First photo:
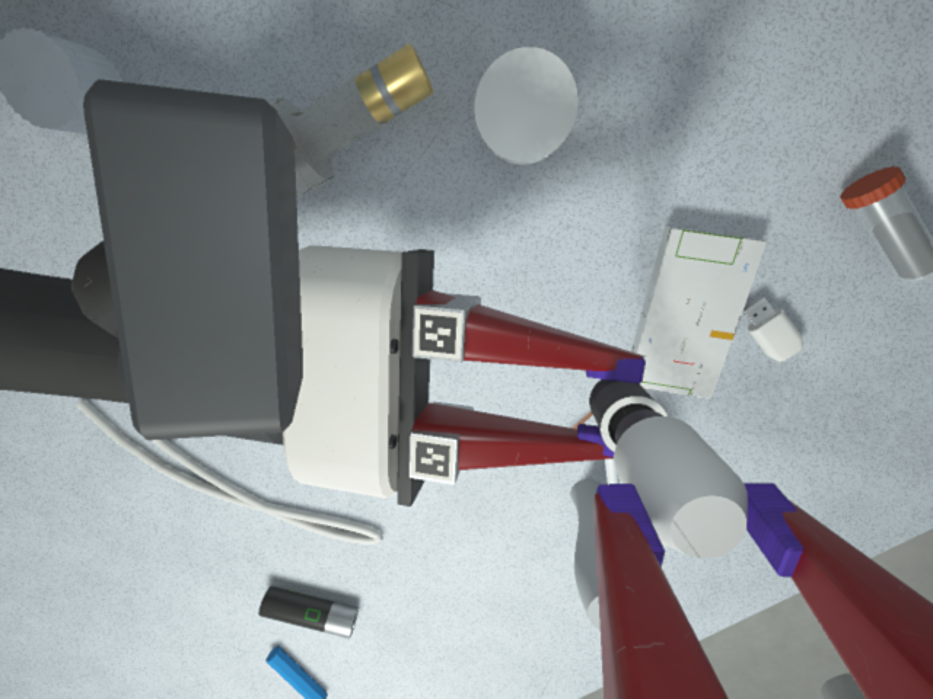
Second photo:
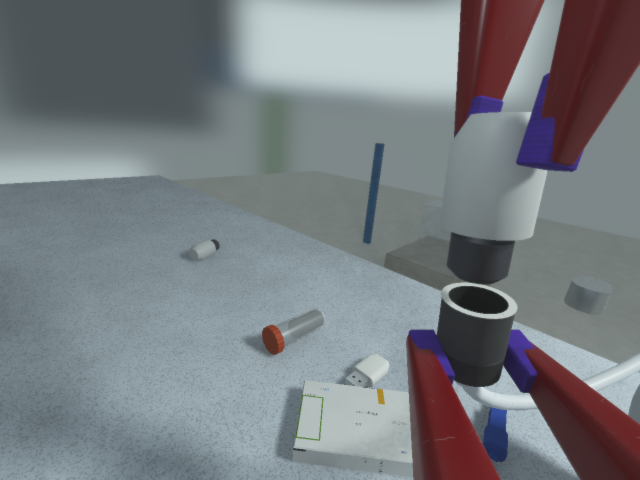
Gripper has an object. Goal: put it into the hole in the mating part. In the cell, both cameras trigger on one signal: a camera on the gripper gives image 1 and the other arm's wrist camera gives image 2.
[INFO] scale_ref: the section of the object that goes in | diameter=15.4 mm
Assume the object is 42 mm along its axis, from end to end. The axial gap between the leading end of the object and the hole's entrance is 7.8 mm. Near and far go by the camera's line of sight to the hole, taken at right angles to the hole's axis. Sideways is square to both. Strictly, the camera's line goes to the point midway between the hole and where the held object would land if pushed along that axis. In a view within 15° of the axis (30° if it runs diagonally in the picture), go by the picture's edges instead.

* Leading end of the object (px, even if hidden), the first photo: x=640, y=431
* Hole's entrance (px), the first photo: x=634, y=427
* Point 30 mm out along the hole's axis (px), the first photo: x=668, y=479
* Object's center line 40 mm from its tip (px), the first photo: x=703, y=521
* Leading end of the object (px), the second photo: x=474, y=276
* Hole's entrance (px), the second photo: x=477, y=298
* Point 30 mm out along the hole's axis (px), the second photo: x=495, y=196
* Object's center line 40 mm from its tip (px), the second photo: x=501, y=123
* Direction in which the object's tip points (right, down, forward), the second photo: [-0.01, 0.95, 0.31]
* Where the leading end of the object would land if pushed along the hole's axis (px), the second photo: x=470, y=300
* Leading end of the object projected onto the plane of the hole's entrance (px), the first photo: x=633, y=420
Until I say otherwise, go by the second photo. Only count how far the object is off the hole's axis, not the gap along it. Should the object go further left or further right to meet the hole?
right
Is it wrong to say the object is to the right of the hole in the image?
Yes
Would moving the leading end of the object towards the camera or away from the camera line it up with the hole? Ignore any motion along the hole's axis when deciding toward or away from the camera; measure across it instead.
Away
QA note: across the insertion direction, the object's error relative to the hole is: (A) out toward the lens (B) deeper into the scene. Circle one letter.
A
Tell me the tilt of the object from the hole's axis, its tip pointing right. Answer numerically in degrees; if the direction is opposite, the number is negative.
0
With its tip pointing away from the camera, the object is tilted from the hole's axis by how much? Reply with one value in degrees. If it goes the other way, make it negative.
-3
